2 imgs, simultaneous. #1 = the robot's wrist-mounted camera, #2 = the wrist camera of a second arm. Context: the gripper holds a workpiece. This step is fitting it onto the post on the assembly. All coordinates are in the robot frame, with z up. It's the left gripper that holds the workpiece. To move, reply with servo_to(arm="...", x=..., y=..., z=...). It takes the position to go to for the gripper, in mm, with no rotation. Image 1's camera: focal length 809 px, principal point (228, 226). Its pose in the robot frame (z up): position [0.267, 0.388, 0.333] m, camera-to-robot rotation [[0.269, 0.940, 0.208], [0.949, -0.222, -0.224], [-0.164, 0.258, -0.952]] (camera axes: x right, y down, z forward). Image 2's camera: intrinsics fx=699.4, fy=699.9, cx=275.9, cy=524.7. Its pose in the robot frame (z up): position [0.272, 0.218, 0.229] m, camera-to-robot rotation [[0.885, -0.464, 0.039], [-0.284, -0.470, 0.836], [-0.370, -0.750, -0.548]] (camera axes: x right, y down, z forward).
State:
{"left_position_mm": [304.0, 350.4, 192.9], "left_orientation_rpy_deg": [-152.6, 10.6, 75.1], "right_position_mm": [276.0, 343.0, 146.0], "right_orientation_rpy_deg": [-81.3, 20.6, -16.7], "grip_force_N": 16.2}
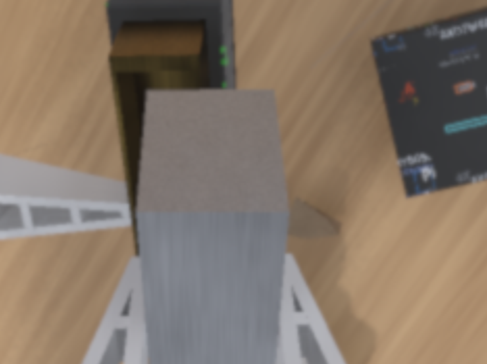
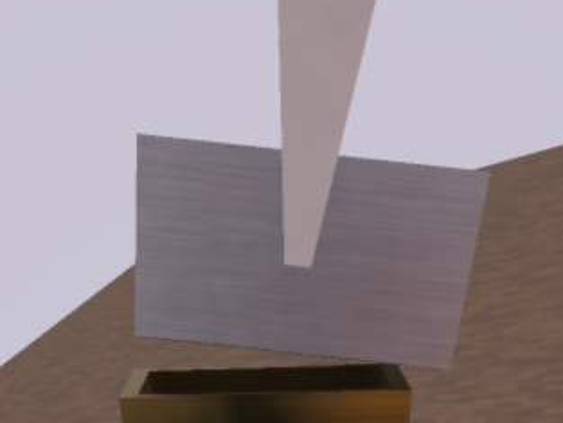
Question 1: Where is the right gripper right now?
[276.0, 343.0, 146.0]
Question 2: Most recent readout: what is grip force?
16.2 N
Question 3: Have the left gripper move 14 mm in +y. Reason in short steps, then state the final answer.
Now at [304.0, 350.4, 192.9]
Move by [0.0, 14.0, 0.0]
x: 304.0 + 0.0 = 304.0
y: 350.4 + 14.0 = 364.4
z: 192.9 + 0.0 = 192.9
Answer: servo_to(arm="left", x=304.0, y=364.4, z=192.9)
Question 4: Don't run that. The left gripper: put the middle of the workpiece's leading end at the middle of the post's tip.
servo_to(arm="left", x=295.0, y=343.2, z=191.7)
